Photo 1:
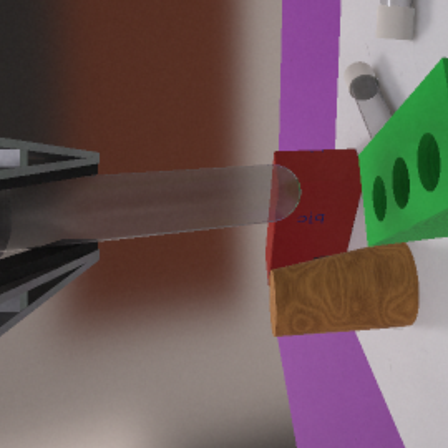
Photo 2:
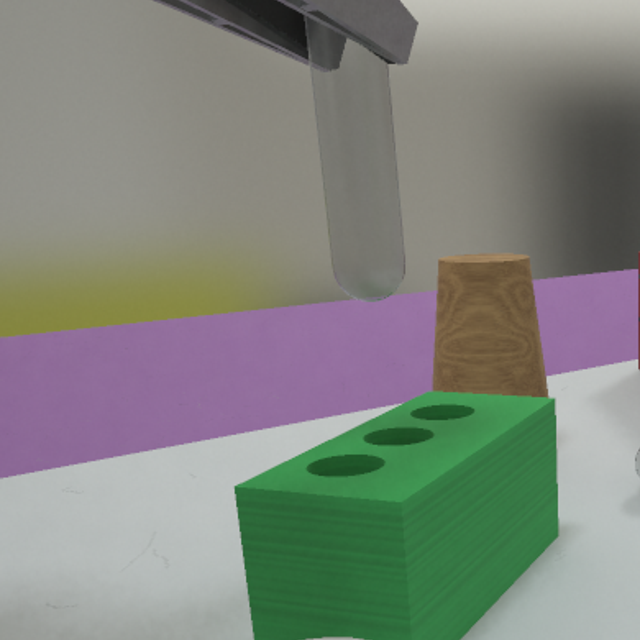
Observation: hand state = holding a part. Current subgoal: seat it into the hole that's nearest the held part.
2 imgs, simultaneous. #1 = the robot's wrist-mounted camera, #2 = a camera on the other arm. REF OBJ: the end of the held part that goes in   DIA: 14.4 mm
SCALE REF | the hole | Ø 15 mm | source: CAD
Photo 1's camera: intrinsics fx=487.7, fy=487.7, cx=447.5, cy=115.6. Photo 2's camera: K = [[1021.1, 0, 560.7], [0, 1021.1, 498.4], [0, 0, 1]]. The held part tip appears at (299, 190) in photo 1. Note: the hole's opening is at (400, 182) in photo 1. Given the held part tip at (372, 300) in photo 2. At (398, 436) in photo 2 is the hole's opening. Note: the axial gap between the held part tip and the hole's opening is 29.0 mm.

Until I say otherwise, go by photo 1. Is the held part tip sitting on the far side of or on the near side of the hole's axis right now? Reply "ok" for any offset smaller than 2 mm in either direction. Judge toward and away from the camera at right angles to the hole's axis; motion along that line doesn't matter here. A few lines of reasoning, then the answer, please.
Photo 1: tip at (299, 190), hole at (400, 182)
Photo 2: tip at (372, 300), hole at (398, 436)
Let g be the gap along the axis, d the offset away from photo 1's camera, and s the offset downward in photo 1
s ≈ 0.3 mm
In photo 1 it looks 25.8 mm out along the axis: 0.94 g + 0.34 d = 25.8
In photo 2 it looks -3.1 mm across the axis (right is positive): 0.65 d - 0.76 s = -3.1
Solving: g = 29.0 mm, d = -4.4 mm
Answer: near side
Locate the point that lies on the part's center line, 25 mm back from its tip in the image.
(189, 200)
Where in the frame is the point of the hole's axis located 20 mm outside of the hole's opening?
(331, 187)
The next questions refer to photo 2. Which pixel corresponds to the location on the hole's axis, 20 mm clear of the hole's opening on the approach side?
(391, 342)
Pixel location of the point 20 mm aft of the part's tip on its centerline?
(362, 196)
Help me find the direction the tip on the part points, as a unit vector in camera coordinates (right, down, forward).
[0.04, 0.95, 0.32]
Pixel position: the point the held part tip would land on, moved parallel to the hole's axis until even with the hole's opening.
(383, 441)
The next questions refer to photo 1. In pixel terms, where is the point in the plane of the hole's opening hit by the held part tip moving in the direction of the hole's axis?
(405, 183)
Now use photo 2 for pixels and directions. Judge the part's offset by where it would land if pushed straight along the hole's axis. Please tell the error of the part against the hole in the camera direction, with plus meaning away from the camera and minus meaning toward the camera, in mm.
-3.2 mm
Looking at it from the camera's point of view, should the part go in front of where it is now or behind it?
behind
